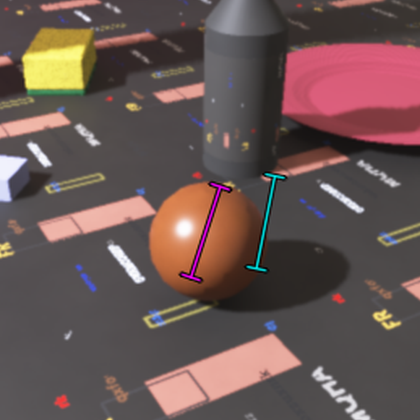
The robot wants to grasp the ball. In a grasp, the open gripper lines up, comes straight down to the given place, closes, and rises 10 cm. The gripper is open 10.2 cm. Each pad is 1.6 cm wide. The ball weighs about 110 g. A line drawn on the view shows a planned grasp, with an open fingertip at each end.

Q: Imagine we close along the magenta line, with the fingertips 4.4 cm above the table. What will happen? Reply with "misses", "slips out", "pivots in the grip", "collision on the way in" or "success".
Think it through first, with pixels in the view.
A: Open fingertips: (190, 277) and (220, 186)
Way in: clear.
The fingers overlap it by 2.7 cm from their tips.
Width at the pads: 6.8 cm
Once gripped, the pads press on it about 10° from head-on.
Weight: about 110 g
Center of mass: (208, 241), 0.2 cm horizontally from the middle of where it's gripped
The pads can hold that.
Answer: success
